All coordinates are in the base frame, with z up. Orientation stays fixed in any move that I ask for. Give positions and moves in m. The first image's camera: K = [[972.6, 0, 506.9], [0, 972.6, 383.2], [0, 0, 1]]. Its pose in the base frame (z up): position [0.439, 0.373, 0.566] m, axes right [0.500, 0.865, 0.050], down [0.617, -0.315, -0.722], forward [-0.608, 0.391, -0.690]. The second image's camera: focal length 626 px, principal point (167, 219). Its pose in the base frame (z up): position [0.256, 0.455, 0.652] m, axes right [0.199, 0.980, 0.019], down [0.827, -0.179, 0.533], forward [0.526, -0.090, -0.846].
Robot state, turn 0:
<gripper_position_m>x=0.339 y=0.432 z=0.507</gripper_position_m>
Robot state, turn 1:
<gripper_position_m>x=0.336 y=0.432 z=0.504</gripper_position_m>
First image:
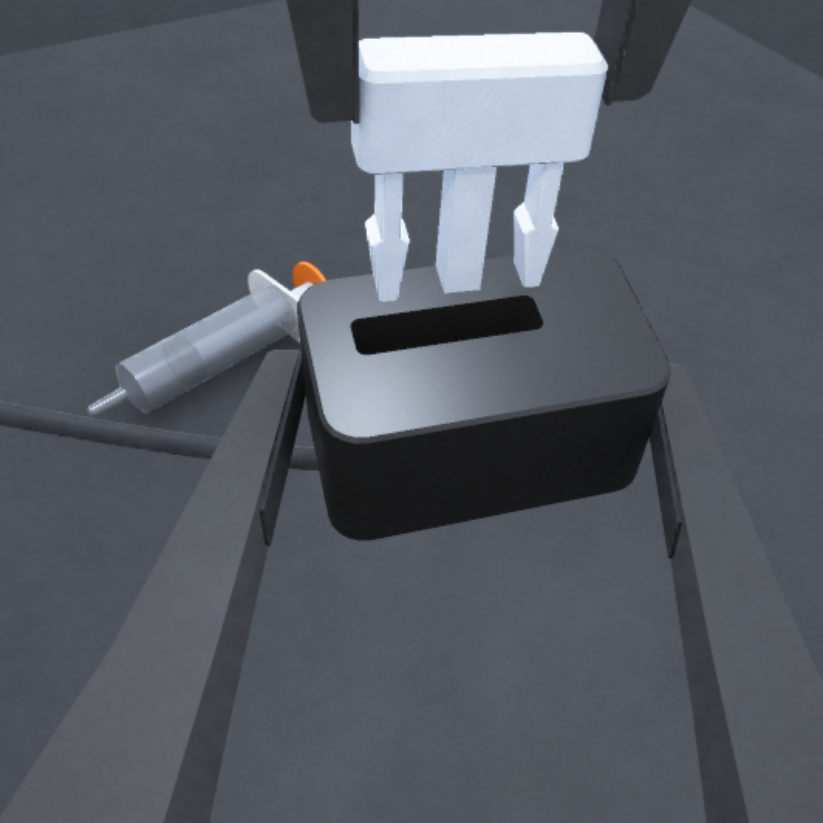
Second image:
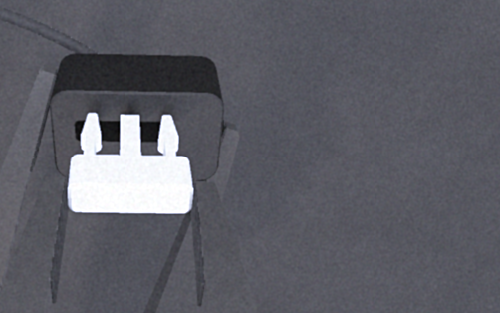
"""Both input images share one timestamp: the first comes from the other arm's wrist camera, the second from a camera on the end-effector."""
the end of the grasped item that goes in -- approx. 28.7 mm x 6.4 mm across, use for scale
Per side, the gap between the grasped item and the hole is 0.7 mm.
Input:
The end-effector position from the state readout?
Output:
x=0.336 y=0.432 z=0.504
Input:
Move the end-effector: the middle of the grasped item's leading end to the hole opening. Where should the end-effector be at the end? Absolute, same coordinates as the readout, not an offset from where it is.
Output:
x=0.340 y=0.428 z=0.499
